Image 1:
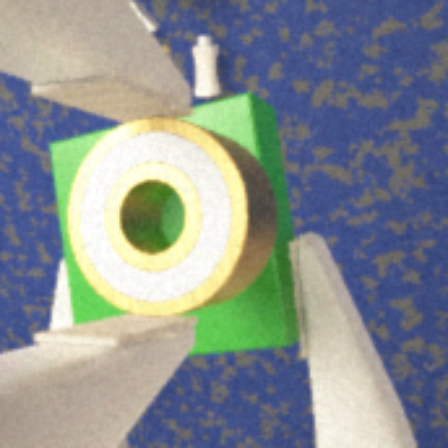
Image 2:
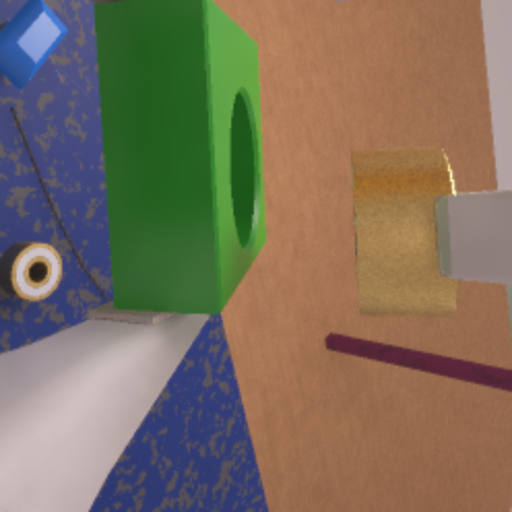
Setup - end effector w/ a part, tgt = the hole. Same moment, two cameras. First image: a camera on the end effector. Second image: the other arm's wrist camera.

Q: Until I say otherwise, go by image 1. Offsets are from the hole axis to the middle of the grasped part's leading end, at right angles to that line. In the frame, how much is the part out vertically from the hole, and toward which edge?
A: 1.0 mm, toward the top edge
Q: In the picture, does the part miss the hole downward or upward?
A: It misses upward in the picture.
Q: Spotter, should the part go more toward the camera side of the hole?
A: No
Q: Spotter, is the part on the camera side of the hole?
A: Yes
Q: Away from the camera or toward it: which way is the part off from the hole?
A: toward
